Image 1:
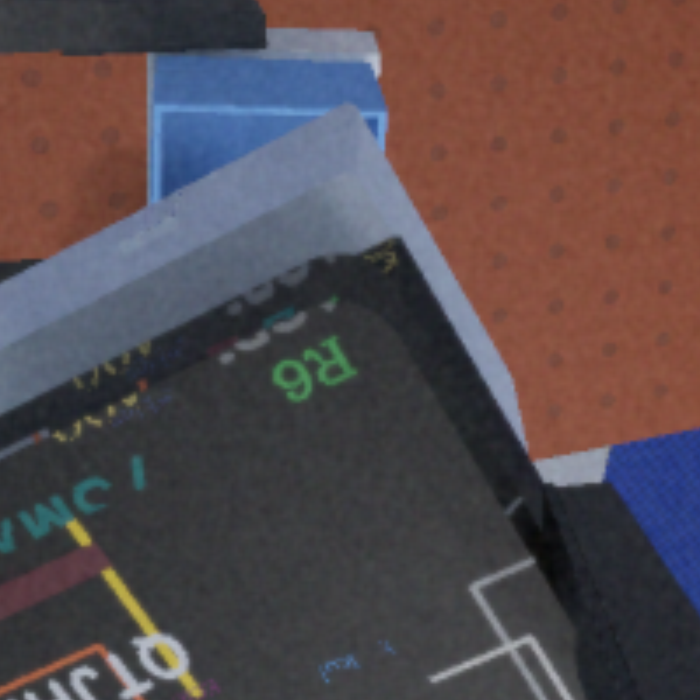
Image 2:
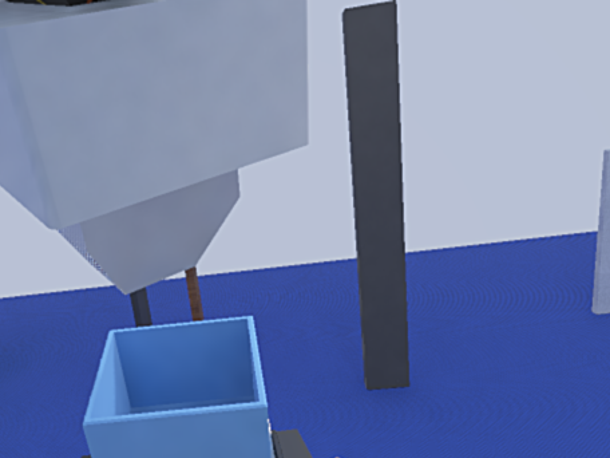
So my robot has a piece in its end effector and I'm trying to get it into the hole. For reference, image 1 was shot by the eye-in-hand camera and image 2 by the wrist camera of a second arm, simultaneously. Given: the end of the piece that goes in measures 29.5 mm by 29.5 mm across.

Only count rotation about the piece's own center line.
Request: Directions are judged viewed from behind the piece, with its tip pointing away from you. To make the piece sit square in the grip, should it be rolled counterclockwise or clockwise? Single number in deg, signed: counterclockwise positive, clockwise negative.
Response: -25
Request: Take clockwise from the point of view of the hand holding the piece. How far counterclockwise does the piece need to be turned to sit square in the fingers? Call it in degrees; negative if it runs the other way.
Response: -25
